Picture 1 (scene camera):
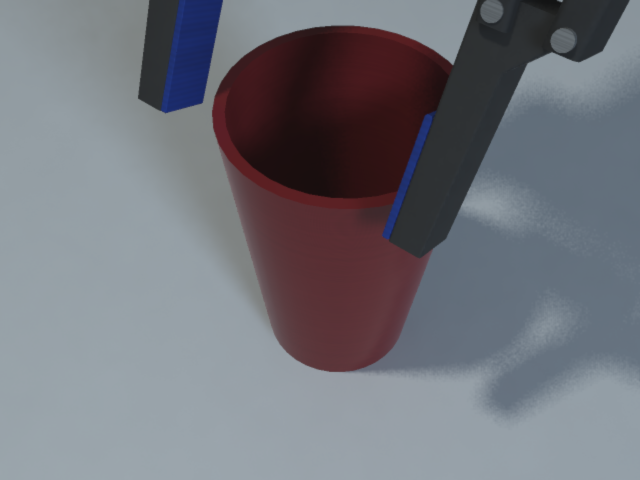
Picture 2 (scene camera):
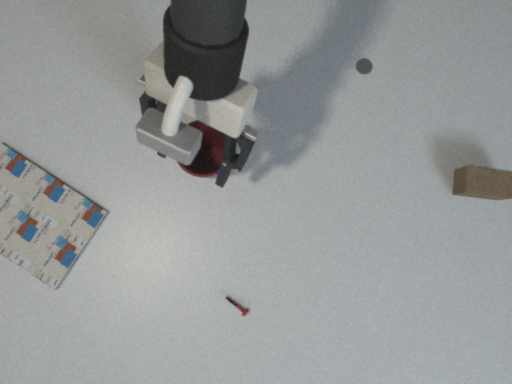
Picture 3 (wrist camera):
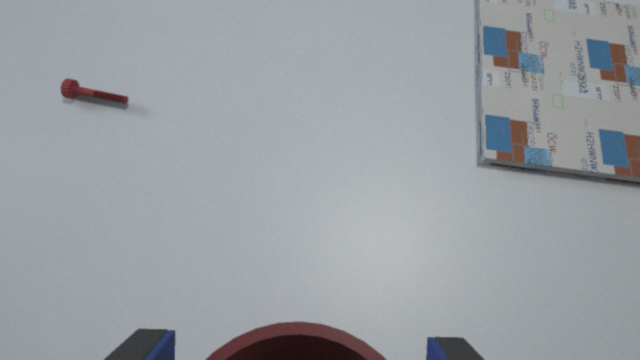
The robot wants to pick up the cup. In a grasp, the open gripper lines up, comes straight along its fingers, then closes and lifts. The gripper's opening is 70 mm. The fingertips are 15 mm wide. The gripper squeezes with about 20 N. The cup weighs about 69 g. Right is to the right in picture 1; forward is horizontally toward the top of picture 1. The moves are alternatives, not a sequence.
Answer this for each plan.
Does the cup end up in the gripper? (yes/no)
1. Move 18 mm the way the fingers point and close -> no
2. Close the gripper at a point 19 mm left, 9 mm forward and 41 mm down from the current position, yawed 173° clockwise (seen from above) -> no
